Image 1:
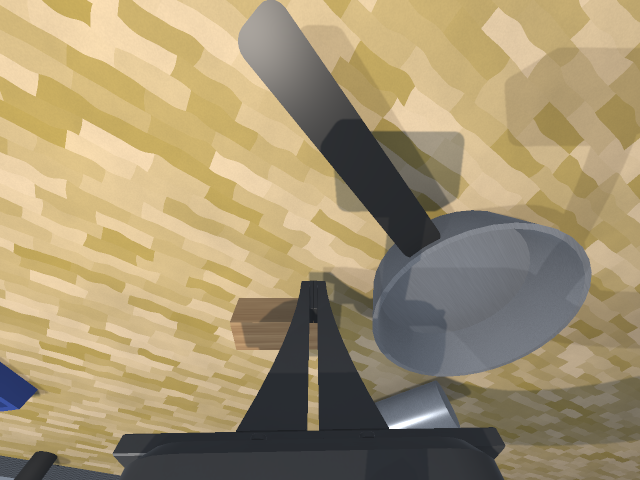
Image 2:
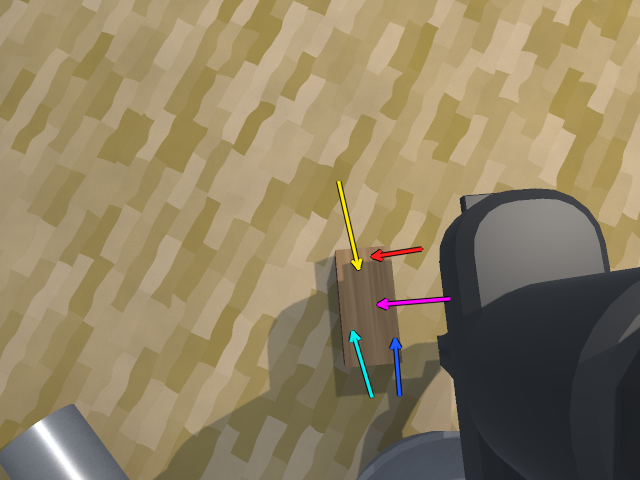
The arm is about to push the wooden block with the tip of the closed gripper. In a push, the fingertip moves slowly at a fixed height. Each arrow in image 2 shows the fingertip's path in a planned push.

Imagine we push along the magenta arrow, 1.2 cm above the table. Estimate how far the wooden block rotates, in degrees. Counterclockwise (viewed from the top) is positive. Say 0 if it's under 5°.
0
